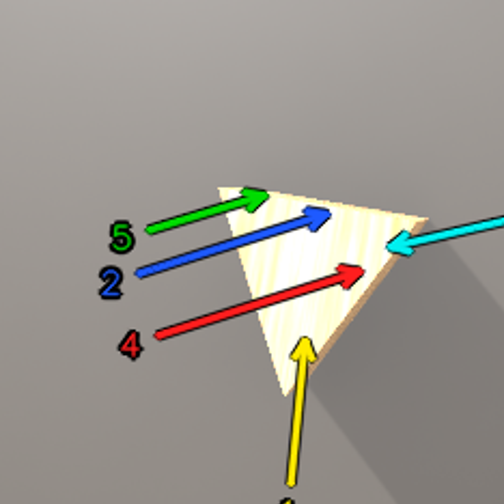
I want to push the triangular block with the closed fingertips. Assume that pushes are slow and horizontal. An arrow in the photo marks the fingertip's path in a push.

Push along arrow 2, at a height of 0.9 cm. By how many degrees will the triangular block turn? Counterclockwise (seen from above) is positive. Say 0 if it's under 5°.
-43
